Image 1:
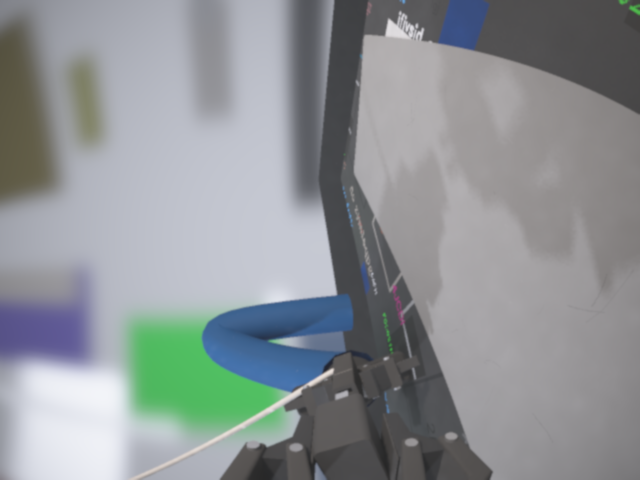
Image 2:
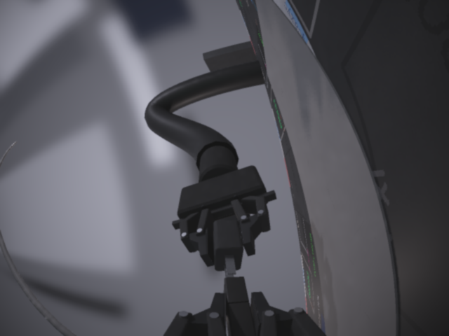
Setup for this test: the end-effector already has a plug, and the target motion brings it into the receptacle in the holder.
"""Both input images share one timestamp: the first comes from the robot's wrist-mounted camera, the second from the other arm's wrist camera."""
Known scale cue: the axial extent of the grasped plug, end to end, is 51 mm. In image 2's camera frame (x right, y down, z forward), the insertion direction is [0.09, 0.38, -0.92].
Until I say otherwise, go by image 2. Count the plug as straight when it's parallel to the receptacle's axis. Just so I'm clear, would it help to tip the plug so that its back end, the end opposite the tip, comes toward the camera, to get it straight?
No
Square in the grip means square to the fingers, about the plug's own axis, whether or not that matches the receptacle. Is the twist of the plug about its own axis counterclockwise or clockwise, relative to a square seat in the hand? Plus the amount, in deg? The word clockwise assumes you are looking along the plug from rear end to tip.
21° counterclockwise
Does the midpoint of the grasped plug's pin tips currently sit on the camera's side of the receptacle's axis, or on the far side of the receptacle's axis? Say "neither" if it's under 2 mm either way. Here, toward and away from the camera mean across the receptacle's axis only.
far side
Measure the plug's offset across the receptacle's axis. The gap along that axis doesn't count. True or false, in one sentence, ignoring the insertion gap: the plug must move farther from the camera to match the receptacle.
False, it must not move farther from the camera.
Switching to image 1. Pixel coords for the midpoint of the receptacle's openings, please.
[349, 401]
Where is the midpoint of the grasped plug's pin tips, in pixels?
[346, 403]
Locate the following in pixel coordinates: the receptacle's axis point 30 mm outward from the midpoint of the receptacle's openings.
[351, 431]
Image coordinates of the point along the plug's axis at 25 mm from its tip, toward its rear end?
[349, 432]
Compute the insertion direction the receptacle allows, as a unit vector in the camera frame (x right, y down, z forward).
[0.06, 0.05, 1.00]
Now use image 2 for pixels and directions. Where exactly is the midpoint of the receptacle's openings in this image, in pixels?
[233, 286]
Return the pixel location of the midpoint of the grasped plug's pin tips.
[230, 279]
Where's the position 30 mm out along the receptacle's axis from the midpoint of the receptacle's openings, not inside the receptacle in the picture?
[228, 255]
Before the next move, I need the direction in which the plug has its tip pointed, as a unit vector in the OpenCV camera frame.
[0.07, 0.43, -0.90]
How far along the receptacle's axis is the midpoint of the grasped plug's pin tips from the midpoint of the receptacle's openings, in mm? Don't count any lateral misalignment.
9 mm
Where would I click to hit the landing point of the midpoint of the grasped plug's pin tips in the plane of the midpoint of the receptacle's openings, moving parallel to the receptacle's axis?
[232, 289]
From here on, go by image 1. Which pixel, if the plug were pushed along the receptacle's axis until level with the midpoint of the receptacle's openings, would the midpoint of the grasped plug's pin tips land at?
[346, 394]
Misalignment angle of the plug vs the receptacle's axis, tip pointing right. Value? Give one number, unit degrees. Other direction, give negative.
-2
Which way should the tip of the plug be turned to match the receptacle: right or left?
Right
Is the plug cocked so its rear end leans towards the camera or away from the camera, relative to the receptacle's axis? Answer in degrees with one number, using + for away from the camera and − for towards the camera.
3
